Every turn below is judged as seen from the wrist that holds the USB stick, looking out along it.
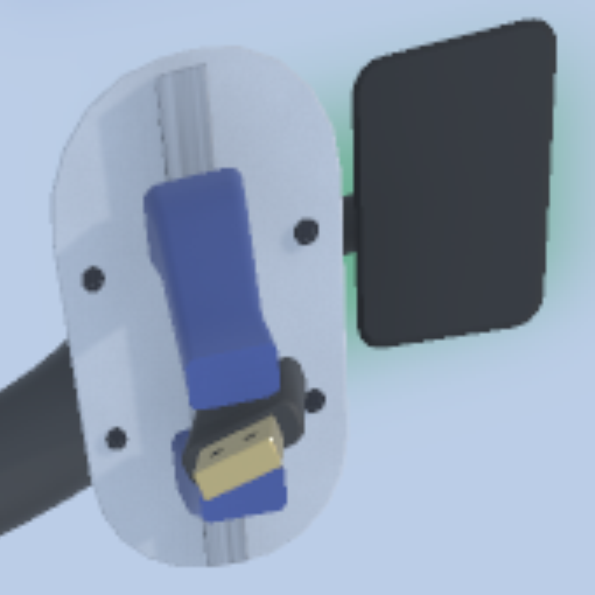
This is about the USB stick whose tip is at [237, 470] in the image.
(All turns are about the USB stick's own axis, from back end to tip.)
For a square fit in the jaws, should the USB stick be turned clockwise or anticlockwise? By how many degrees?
Anticlockwise, 18 degrees
